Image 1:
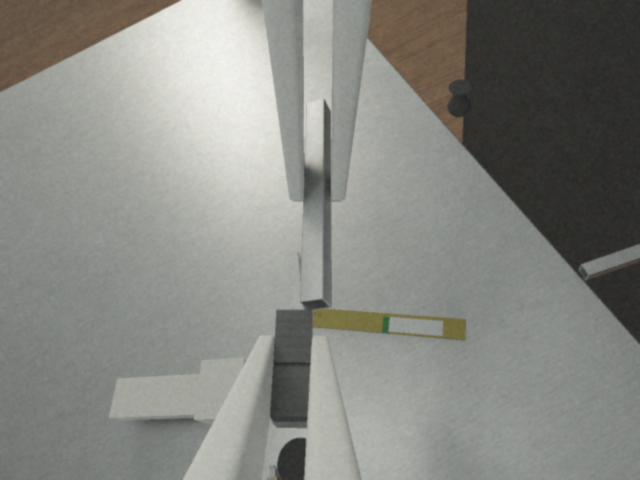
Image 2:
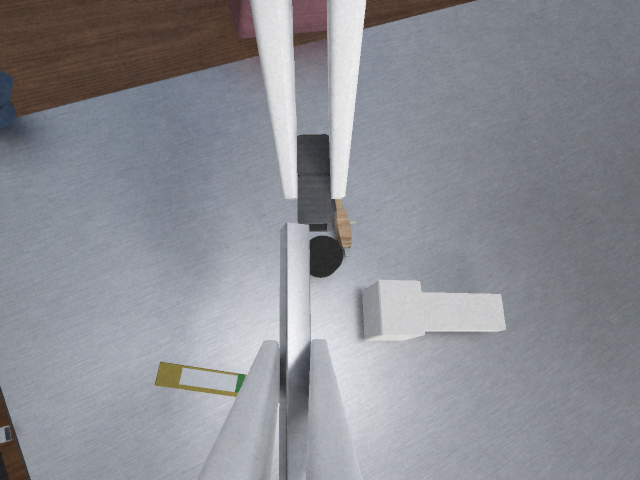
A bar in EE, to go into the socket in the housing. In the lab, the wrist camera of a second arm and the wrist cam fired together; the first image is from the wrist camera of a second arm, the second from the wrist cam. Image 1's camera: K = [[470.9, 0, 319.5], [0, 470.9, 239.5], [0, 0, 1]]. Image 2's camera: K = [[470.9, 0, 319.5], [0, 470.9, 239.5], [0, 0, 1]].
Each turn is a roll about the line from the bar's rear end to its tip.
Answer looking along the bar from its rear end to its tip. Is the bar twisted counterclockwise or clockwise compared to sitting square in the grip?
clockwise
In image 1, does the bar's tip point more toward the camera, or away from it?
toward
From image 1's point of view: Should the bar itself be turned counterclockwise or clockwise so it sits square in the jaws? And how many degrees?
clockwise, 21.5 degrees
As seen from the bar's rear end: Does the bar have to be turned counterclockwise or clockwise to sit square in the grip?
counterclockwise
